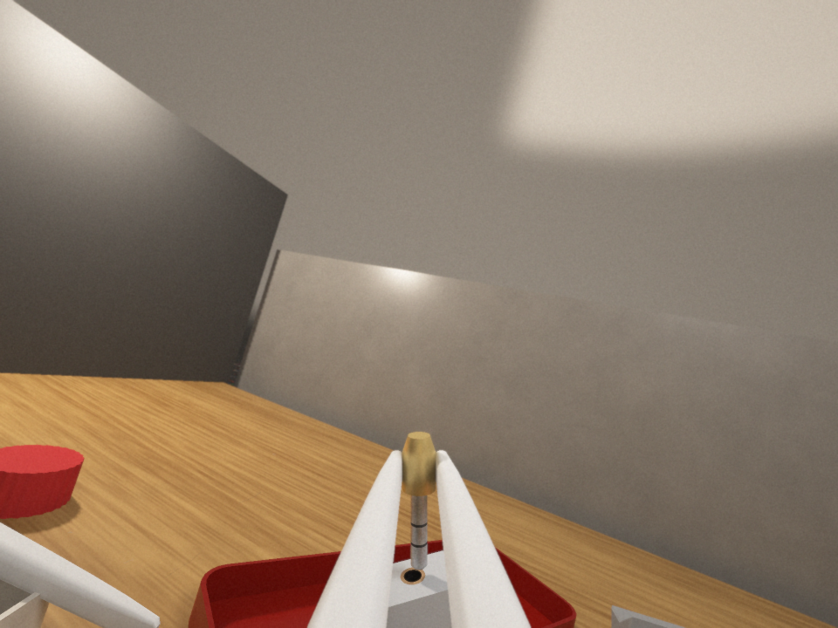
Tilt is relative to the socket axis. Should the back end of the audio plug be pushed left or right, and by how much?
Left, 4°

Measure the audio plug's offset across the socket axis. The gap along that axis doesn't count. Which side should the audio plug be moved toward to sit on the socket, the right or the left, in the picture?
left
